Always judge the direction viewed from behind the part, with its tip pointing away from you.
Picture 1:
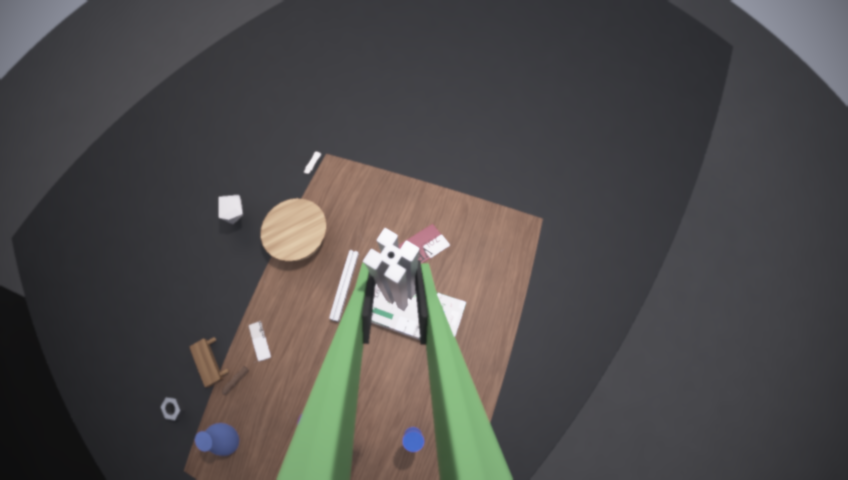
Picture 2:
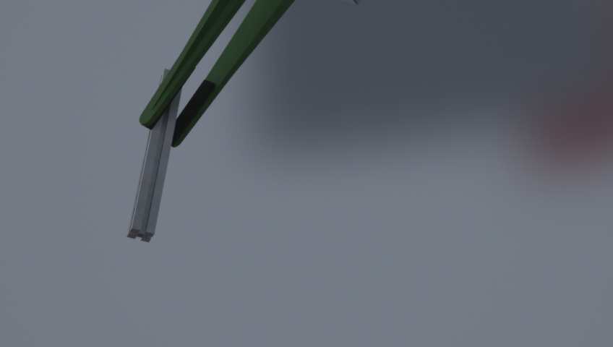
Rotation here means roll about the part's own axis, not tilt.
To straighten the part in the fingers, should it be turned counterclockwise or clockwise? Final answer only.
Counterclockwise
